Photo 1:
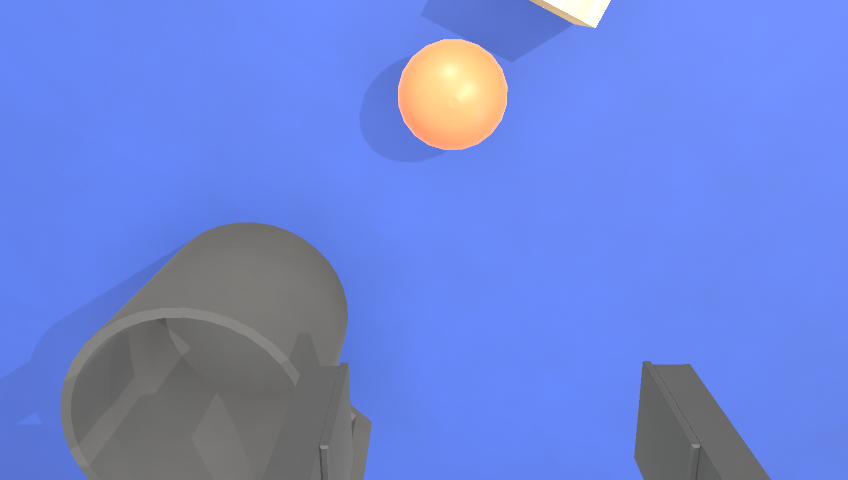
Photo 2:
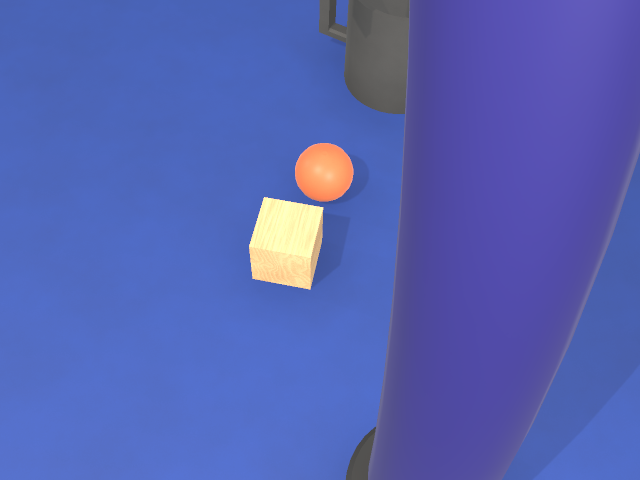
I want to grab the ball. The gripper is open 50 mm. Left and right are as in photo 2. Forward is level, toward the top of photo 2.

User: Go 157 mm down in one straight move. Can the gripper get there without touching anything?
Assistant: Yes
